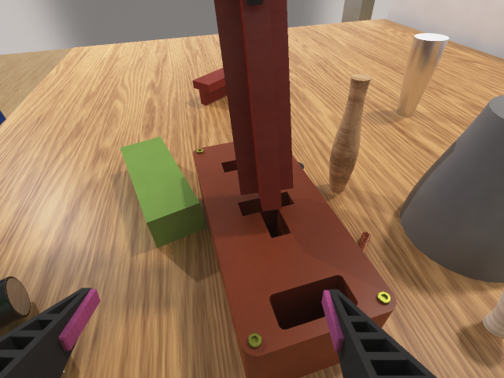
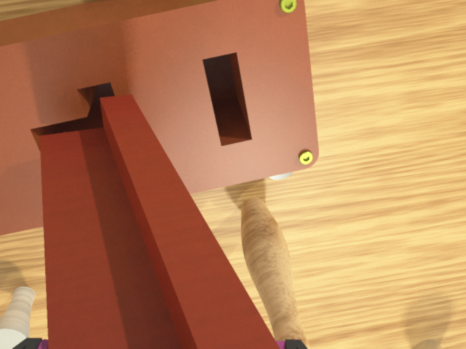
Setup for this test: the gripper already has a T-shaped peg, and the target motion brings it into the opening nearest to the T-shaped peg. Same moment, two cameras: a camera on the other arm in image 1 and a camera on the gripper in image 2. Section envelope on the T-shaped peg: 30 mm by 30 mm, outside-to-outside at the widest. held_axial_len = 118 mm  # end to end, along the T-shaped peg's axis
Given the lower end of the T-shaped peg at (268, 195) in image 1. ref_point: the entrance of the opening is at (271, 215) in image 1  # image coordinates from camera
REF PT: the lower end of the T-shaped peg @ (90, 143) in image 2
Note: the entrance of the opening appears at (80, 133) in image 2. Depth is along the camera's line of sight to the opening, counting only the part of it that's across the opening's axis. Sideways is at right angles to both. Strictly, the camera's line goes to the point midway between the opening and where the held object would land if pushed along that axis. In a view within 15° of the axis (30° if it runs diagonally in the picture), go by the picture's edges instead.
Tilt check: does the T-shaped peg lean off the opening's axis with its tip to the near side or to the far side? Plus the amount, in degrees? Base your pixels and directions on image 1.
Near side, 13°
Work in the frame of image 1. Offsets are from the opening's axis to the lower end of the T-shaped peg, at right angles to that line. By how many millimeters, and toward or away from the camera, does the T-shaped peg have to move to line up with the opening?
4.8 mm toward the camera.
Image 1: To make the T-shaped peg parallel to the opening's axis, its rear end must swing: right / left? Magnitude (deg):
Right, 4°
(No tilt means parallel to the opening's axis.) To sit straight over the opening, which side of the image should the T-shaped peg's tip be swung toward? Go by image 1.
Left
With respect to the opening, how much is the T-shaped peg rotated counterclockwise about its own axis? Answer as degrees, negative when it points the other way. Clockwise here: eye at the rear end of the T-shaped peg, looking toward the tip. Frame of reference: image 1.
-11
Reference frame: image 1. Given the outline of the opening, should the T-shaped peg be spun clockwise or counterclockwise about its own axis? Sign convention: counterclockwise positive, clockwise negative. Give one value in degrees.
11
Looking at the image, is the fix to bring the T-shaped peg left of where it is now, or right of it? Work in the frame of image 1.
The fix is to bring it right.
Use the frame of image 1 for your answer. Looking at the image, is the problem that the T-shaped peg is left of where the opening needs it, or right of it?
It's left of it.
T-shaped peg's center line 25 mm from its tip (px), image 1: (264, 153)
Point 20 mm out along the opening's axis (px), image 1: (271, 188)
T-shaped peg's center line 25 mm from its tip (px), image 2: (99, 176)
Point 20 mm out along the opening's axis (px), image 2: (70, 160)
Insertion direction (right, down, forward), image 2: [-0.12, -0.50, 0.85]
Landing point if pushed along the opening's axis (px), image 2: (94, 130)
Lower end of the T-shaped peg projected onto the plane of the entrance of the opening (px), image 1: (268, 208)
